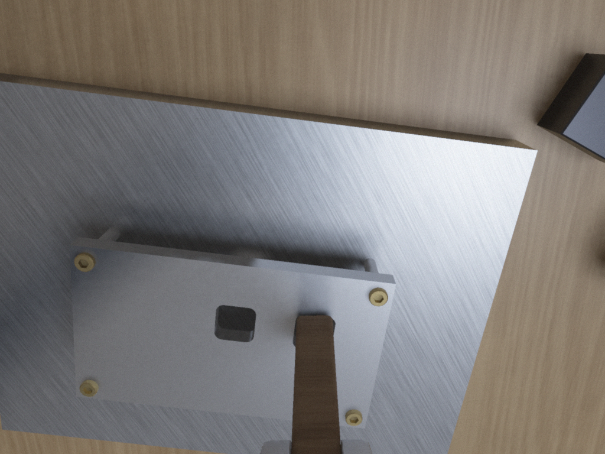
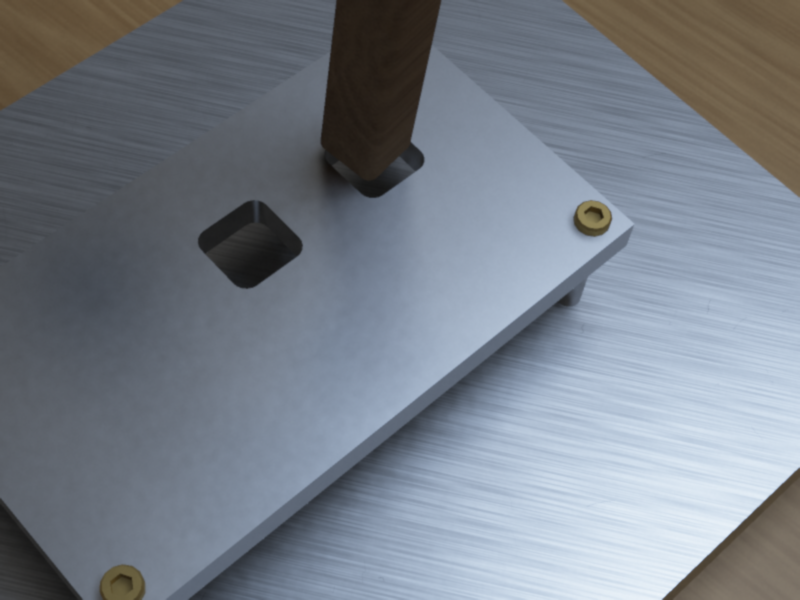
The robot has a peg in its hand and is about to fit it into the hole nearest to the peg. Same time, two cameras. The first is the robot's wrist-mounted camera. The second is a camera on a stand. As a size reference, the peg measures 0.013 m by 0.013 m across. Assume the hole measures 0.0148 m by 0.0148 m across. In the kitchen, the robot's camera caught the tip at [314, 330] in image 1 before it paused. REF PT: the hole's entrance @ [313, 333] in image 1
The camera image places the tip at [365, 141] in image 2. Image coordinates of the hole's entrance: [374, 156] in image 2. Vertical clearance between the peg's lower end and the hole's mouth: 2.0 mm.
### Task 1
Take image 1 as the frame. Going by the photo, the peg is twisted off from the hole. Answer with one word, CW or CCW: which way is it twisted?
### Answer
CCW
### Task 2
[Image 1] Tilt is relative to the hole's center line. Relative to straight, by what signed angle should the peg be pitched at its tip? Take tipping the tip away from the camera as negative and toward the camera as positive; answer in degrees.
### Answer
-5°
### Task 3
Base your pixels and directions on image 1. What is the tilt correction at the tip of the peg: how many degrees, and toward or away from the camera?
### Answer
5° away from the camera
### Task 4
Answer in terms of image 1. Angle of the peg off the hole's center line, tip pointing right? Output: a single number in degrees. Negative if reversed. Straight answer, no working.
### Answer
0
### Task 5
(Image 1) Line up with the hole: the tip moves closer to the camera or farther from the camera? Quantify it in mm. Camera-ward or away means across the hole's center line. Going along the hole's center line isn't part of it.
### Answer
Farther, 2.5 mm
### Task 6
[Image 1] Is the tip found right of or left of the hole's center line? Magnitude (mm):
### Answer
Right, 0.3 mm
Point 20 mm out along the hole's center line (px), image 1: [314, 366]
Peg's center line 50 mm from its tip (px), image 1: [316, 442]
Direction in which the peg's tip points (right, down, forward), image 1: [0.02, -0.43, 0.90]
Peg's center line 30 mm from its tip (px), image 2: [382, 41]
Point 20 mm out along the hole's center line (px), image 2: [379, 88]
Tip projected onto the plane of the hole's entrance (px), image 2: [365, 148]
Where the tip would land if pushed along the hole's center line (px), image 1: [314, 327]
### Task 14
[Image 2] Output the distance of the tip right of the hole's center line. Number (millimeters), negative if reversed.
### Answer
-1.8
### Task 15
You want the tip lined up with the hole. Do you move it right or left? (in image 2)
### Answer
Right
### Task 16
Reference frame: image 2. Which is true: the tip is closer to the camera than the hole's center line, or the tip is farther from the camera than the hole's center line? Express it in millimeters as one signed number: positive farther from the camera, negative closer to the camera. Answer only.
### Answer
1.8
